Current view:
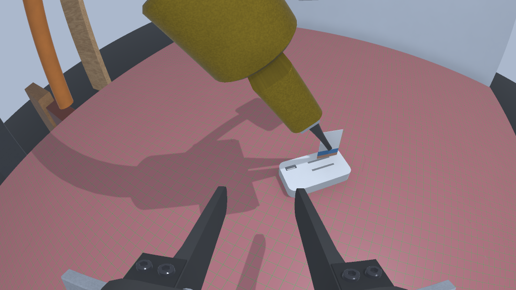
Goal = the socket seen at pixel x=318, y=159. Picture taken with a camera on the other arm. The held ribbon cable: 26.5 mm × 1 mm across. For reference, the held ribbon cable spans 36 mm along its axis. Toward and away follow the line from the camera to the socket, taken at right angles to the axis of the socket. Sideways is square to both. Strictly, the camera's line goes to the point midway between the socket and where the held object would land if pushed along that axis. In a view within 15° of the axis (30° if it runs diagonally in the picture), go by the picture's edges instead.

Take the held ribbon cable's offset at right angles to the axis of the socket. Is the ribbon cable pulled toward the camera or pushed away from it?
pushed
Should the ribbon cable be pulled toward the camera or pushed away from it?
pulled
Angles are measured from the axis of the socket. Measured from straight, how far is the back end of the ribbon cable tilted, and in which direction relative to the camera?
8°, away from the camera
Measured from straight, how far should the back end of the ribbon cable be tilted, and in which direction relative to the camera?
8°, toward the camera
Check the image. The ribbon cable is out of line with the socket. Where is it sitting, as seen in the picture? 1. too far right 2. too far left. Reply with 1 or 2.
1
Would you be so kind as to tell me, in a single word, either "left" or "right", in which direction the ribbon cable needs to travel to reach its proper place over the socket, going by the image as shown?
left
